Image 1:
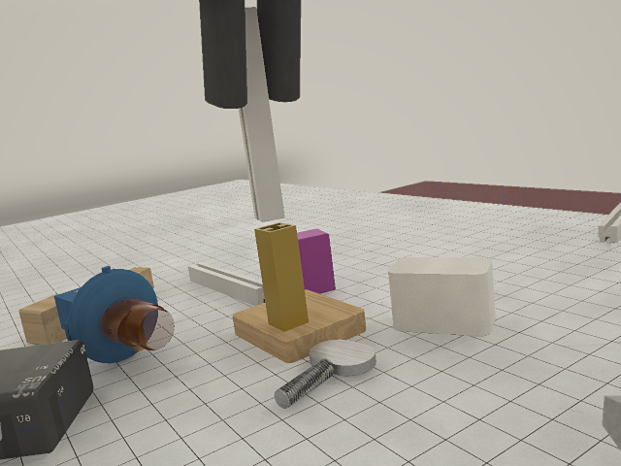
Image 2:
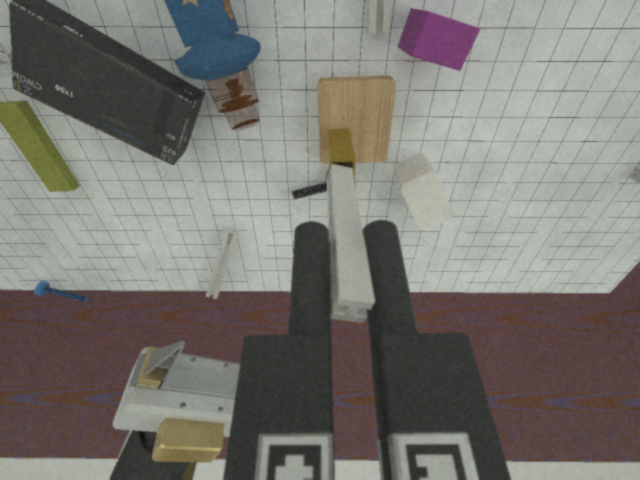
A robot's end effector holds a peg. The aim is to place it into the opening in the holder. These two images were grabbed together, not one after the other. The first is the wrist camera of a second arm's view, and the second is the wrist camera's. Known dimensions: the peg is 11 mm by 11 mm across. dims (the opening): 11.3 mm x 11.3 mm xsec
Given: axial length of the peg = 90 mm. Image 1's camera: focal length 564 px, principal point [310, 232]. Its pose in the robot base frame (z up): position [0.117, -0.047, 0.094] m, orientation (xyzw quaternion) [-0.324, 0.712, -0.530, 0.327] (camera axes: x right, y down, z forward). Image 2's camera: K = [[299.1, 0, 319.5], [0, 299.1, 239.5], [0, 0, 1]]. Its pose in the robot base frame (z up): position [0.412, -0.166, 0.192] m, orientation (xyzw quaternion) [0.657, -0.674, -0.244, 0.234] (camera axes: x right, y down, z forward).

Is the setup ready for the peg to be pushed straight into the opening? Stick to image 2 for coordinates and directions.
No. Turn the peg 14.3° counterclockwise, as seen from its rear end. Shift the peg 2 mm right. Then guide it straight in.
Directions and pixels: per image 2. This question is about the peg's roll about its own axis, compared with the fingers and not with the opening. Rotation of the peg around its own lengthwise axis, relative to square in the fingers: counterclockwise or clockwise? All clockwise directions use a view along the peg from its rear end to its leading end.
clockwise
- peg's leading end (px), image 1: [269, 218]
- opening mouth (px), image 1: [274, 227]
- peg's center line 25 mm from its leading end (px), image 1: [261, 163]
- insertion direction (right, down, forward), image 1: [0.12, 0.97, 0.22]
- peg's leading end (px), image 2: [339, 175]
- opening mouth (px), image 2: [342, 171]
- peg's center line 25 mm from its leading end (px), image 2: [341, 199]
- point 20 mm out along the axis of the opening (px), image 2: [344, 189]
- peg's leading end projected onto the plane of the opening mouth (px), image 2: [338, 171]
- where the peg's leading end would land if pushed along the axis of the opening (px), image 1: [271, 228]
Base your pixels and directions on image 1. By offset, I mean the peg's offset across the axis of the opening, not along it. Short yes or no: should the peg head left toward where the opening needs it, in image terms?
No
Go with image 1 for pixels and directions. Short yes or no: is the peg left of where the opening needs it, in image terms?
Yes
